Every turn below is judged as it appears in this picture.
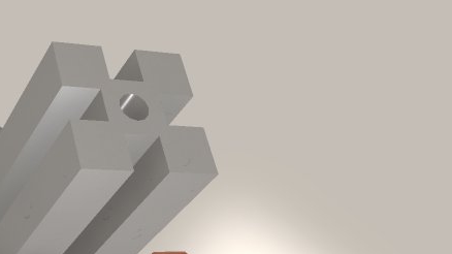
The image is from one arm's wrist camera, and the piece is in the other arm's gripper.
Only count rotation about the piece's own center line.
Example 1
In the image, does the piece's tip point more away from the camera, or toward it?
toward
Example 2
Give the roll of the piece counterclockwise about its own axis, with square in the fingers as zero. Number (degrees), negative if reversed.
24
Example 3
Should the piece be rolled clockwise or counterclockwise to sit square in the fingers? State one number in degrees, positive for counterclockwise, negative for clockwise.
-24
